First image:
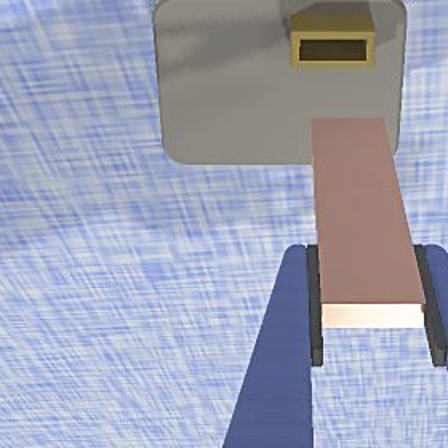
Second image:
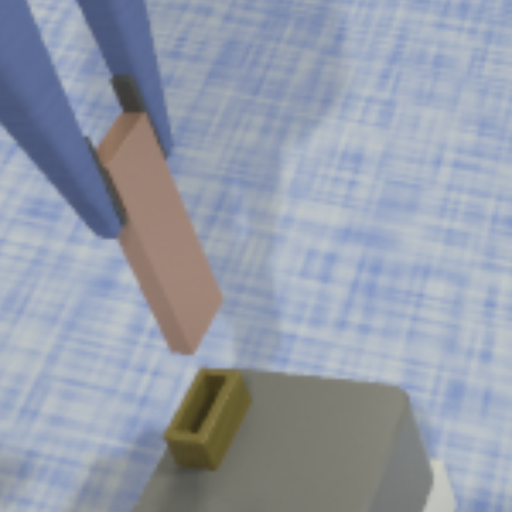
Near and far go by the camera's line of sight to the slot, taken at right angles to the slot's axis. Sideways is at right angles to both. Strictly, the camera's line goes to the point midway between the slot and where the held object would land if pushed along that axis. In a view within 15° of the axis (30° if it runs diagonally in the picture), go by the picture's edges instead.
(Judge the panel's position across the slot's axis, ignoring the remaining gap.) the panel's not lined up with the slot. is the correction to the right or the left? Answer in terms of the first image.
to the left
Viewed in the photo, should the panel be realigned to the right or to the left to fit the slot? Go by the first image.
Left
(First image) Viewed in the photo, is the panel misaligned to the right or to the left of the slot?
Right
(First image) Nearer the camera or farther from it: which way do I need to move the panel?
Nearer the camera.
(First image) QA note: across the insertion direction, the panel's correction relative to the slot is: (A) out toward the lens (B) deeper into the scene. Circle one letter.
A
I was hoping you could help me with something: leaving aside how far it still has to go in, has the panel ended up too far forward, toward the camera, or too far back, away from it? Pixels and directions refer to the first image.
back
